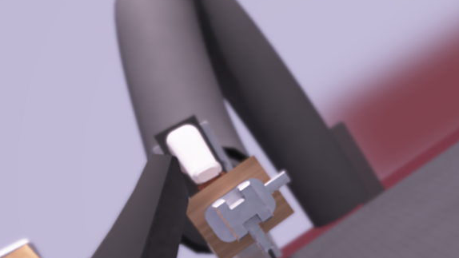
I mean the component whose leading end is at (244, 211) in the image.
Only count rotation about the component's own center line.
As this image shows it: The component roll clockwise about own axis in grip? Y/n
no
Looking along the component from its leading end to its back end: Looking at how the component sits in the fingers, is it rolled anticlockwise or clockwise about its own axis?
anticlockwise
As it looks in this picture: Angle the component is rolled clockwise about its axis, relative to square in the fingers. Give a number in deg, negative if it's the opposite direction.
-6
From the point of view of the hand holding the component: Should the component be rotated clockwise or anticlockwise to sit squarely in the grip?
anticlockwise
